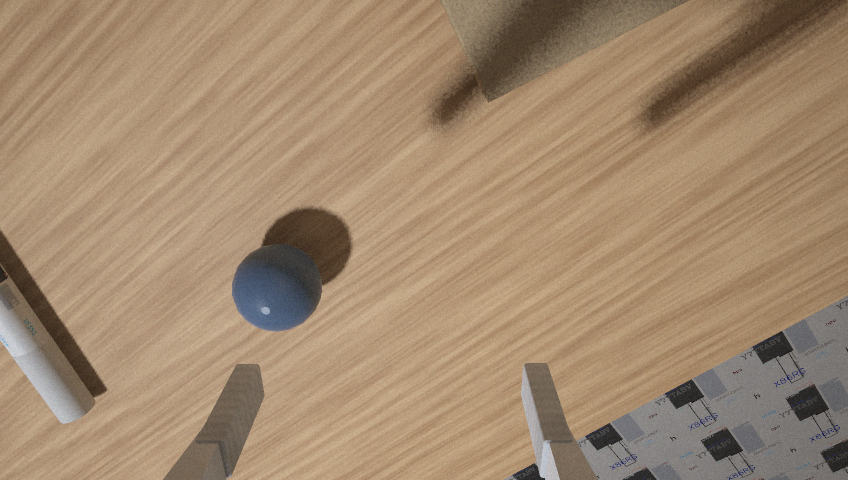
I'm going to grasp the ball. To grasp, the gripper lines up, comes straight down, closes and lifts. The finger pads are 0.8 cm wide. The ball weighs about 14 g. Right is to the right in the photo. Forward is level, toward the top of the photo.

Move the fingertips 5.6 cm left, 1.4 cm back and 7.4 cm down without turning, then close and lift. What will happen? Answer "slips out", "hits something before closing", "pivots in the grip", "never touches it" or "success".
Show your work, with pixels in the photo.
Open fingertips: [183, 286] and [351, 286]
Their height above the table: 2.1 cm
Way in: clear.
The fingers overlap it by 1.5 cm from their tips.
Width at the pads: 3.4 cm
Once gripped, the pads press on it about 10° from head-on.
Weight: about 14 g
Center of mass: [278, 287], 0.2 cm horizontally from the middle of where it's gripped
The pads can hold that.
Answer: success

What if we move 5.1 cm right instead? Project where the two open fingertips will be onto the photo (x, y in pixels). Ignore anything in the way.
[455, 380] and [715, 380]

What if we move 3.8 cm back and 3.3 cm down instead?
[304, 404] and [497, 403]

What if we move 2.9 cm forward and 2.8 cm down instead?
[278, 235] and [513, 234]

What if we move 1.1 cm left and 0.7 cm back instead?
[225, 399] and [479, 399]

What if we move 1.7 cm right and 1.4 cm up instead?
[318, 417] and [603, 417]

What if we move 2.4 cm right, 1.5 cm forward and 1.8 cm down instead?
[359, 295] and [602, 294]
